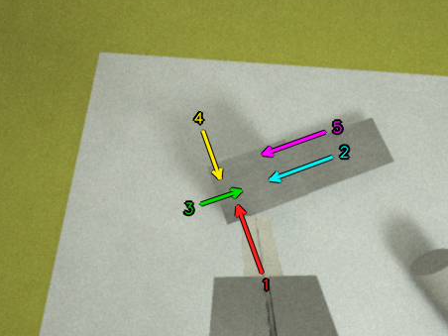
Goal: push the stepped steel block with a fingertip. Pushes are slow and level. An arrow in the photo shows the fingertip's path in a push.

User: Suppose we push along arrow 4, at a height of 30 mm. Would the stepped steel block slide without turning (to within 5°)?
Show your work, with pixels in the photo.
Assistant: The push goes from (203, 131) to (219, 178).
In the photo, it goes mostly down.
The center of mass is at (274, 177).
The push's line passes left of the center of mass.
Pushing down, left of the center of mass, turns it counterclockwise.
Answer: No.
